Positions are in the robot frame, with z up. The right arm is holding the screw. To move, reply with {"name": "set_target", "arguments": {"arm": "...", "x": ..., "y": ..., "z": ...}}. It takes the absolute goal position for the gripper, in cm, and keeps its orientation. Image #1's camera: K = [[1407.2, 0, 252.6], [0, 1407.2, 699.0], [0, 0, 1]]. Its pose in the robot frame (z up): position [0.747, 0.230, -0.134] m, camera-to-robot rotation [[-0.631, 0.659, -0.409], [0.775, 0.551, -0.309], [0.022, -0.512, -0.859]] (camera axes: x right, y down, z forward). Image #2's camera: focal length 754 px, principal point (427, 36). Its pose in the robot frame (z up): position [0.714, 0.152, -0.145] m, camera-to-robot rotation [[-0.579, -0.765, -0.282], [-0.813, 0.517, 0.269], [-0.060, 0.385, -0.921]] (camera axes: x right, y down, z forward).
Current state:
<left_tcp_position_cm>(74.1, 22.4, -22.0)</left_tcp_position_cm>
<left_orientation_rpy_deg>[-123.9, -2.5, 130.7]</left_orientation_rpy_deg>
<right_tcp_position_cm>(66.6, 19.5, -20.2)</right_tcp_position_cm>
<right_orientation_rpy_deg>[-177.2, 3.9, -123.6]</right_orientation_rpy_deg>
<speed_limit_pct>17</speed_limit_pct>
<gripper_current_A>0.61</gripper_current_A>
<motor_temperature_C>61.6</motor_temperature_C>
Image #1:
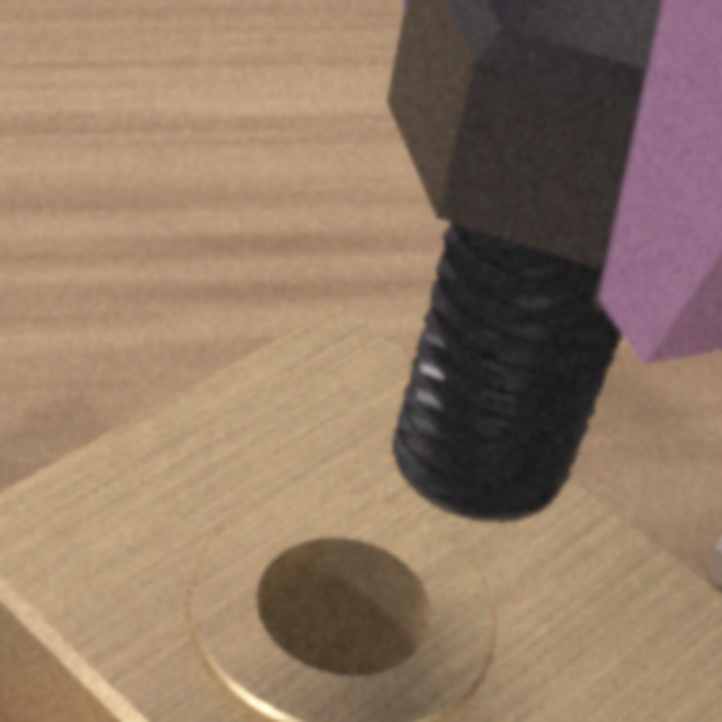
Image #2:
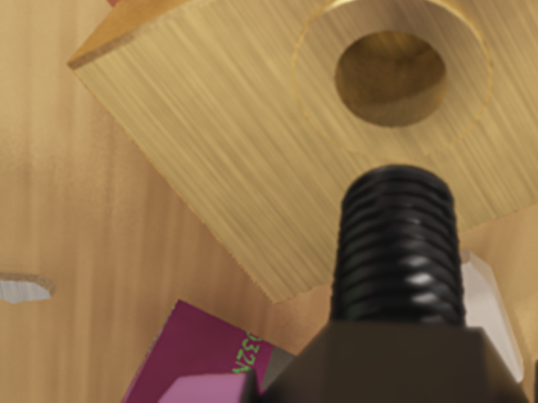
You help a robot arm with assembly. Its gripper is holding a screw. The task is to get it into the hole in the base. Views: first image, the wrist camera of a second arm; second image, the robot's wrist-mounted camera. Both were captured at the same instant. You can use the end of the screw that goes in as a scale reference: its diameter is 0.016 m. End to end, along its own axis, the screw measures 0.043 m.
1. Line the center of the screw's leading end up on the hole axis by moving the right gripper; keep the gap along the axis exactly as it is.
{"name": "set_target", "arguments": {"arm": "right", "x": 67.5, "y": 19.0, "z": -20.1}}
